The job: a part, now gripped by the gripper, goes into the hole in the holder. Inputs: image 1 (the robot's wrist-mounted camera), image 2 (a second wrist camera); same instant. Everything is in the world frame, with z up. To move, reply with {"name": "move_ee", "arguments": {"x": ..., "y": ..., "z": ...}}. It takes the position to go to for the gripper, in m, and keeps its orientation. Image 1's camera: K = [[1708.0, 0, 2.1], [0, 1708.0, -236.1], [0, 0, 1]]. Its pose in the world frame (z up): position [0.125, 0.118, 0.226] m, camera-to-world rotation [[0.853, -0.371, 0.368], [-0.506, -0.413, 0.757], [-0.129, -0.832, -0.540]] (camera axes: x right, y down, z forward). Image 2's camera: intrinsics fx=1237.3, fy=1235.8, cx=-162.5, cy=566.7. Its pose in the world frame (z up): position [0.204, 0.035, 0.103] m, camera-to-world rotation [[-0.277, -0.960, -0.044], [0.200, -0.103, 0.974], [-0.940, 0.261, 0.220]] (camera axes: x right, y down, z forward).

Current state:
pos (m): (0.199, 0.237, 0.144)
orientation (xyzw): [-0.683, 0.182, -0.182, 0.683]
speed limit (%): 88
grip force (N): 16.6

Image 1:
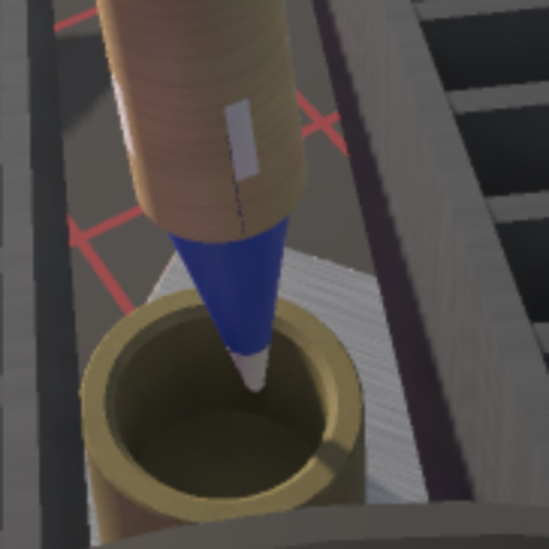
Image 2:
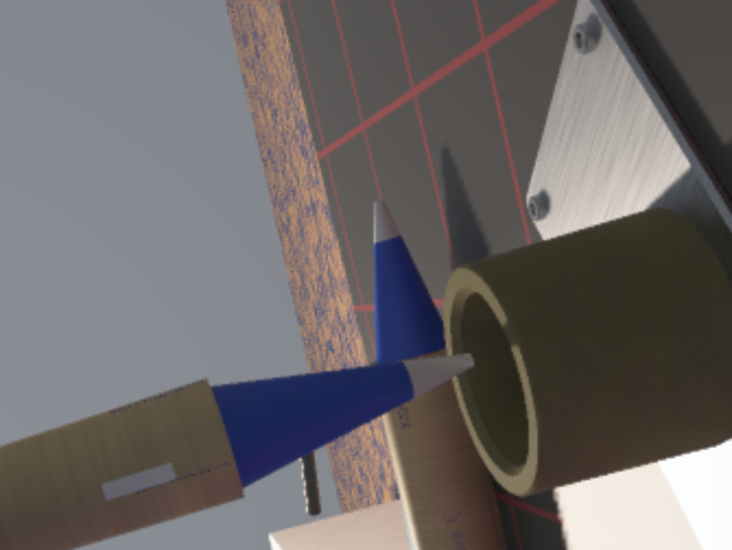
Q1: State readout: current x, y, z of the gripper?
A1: (0.199, 0.237, 0.144)
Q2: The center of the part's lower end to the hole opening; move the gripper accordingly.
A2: {"name": "move_ee", "arguments": {"x": 0.195, "y": 0.239, "z": 0.142}}
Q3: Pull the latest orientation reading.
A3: [-0.683, 0.182, -0.182, 0.683]
